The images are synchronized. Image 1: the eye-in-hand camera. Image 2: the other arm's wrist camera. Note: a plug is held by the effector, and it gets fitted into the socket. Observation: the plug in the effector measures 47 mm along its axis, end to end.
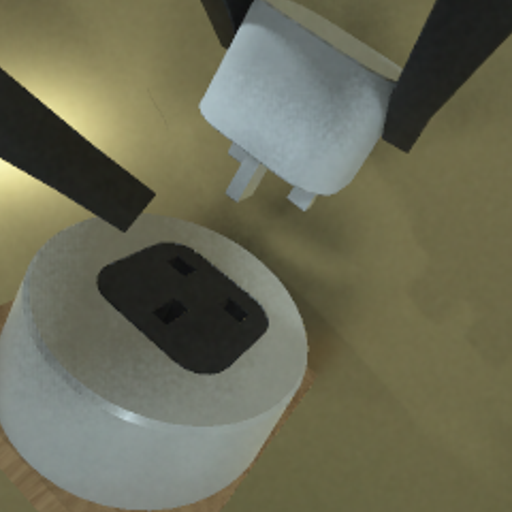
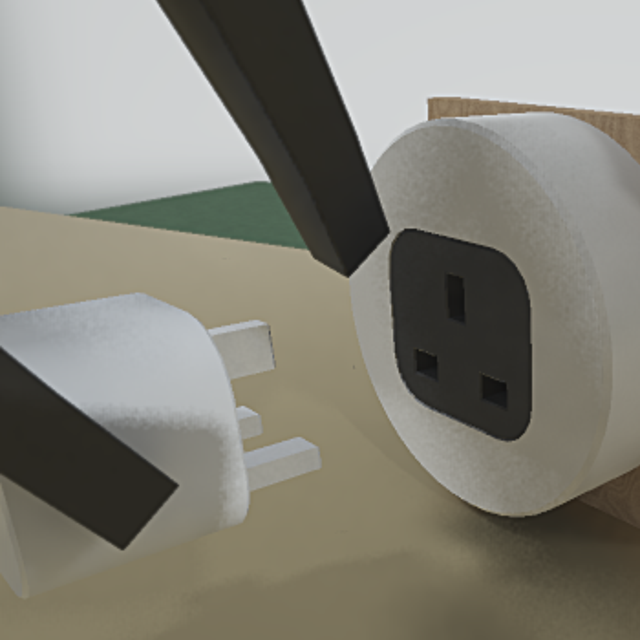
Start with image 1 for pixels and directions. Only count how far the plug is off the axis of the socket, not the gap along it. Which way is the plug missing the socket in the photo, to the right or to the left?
It's missing it to the right.
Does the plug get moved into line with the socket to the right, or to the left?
left
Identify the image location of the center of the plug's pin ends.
[252, 188]
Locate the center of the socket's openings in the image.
[188, 299]
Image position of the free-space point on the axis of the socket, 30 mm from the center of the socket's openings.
[231, 215]
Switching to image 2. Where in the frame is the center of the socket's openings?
[456, 334]
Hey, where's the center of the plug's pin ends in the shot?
[274, 384]
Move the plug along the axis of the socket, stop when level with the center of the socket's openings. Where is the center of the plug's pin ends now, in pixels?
[452, 336]
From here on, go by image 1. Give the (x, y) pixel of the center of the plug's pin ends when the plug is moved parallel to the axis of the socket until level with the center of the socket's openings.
[193, 301]
